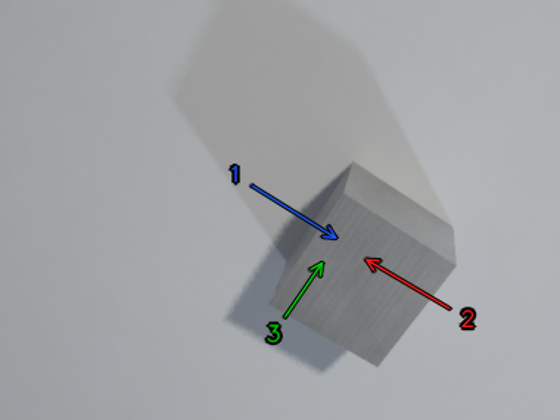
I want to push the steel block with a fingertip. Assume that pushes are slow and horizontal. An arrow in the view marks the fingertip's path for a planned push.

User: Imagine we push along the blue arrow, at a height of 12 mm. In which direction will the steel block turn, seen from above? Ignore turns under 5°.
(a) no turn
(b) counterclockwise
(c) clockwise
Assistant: a
